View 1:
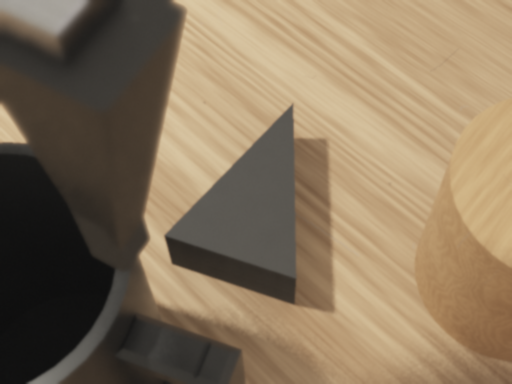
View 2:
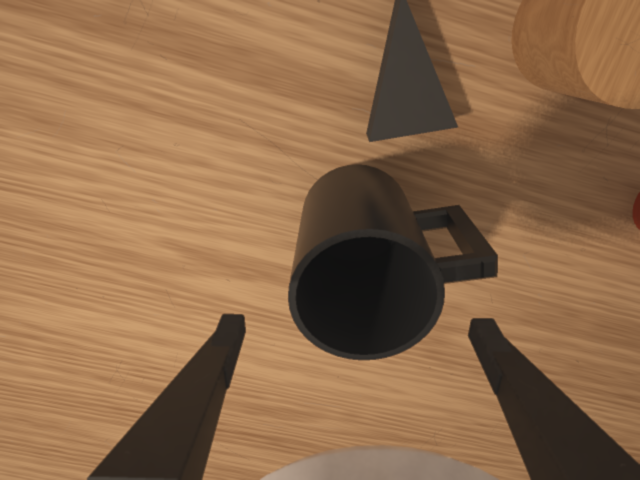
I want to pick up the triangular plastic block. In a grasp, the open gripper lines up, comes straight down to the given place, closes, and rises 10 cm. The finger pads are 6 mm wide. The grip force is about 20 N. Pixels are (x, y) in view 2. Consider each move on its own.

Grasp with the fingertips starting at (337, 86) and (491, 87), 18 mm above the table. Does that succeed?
Yes.

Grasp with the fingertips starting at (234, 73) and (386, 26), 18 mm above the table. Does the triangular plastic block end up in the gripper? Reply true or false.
false

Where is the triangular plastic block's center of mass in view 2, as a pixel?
(406, 88)

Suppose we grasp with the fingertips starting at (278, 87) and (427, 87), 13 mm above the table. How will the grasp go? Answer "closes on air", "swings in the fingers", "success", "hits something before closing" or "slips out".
hits something before closing

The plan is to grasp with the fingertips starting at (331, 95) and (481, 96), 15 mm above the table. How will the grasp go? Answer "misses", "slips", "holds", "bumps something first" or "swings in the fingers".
holds

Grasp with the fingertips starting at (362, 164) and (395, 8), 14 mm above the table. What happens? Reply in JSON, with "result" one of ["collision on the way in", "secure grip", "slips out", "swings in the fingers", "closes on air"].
{"result": "collision on the way in"}

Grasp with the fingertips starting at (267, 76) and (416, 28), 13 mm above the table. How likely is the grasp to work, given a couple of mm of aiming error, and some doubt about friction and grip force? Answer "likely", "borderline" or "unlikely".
borderline
